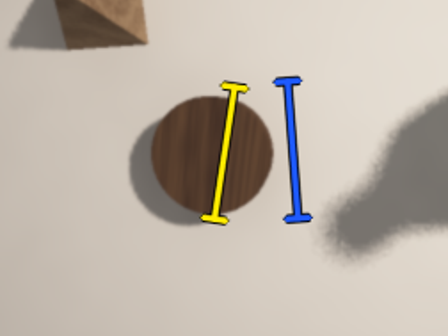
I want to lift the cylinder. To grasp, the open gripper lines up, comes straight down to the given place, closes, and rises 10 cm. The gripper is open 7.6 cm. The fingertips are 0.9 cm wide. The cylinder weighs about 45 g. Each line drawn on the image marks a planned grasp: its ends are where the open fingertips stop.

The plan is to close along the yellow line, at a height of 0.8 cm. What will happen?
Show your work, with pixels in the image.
Open fingertips: (214, 219) and (234, 87)
Way in: clear.
The fingers overlap it by 1.6 cm from their tips.
Width at the pads: 6.3 cm
Once gripped, the pads press on it head-on.
Weight: about 45 g
Center of mass: (214, 154), 0.5 cm horizontally from the middle of where it's gripped
The pads can hold that.
Answer: It's held firmly, and lifts cleanly.
